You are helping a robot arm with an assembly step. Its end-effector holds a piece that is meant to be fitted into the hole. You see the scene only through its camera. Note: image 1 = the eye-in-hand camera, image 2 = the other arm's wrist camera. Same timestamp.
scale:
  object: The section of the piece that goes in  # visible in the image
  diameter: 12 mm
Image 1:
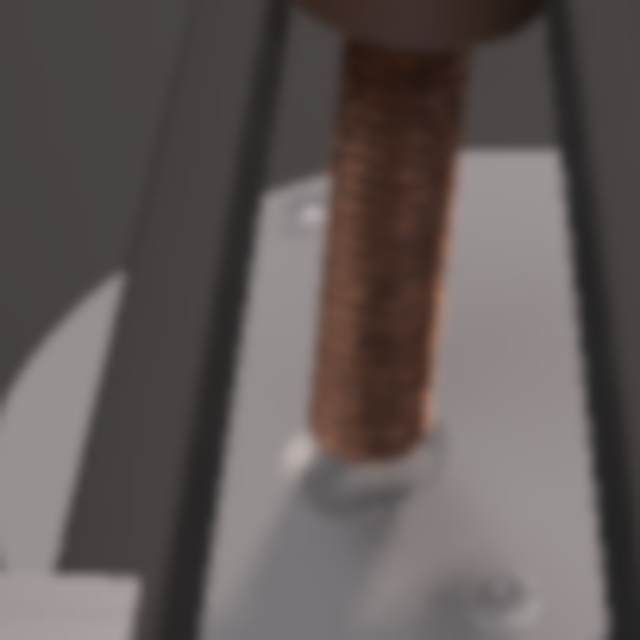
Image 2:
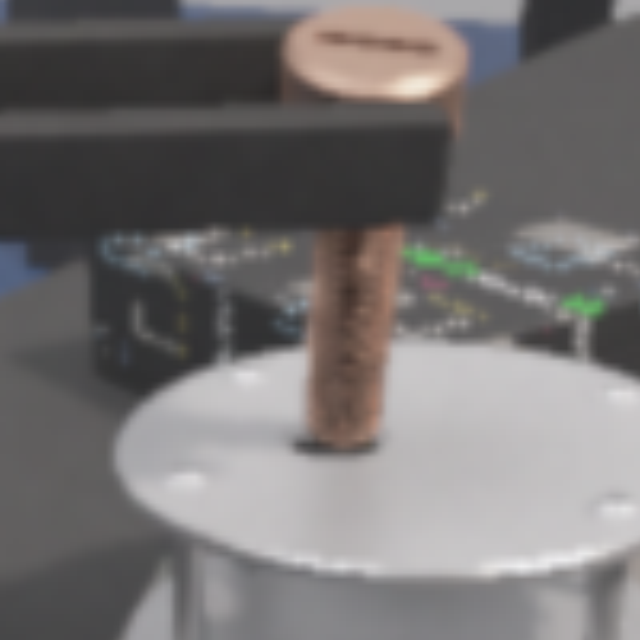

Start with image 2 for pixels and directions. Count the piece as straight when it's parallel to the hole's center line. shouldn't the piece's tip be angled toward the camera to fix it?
yes
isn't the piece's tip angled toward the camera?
no
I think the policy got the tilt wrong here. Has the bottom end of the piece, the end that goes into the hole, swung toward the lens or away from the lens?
away
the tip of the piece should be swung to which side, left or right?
right
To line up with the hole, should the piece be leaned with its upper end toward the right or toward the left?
Its upper end should be leaned toward the left.
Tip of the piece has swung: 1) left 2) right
1
